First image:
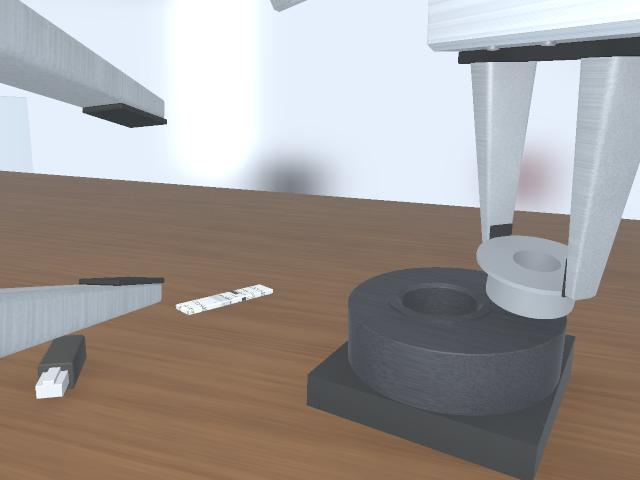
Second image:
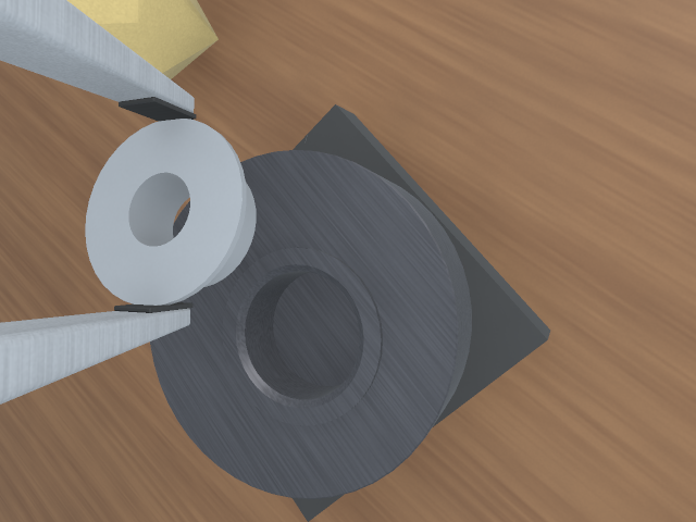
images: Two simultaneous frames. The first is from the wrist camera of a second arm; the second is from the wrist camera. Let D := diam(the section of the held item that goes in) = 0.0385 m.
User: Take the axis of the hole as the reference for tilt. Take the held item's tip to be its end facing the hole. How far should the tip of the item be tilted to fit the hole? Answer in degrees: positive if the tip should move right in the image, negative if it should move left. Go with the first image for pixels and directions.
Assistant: +5°

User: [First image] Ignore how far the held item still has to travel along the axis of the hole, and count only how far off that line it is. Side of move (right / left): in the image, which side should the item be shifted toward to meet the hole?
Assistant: Left

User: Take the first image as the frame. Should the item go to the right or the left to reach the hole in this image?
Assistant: The left

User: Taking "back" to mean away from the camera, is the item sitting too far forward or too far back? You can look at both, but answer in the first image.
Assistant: too far forward

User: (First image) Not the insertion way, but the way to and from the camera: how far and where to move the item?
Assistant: 12.0 mm farther from the camera

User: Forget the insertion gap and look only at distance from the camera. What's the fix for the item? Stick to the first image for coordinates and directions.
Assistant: Move it away from the camera.

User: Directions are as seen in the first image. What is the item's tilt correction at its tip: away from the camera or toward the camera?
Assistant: The tip needs 8° toward the camera.

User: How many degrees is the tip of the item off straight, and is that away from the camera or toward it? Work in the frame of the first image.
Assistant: 8°, away from the camera

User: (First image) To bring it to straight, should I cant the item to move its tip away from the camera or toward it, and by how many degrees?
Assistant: Tip toward the camera, 8°
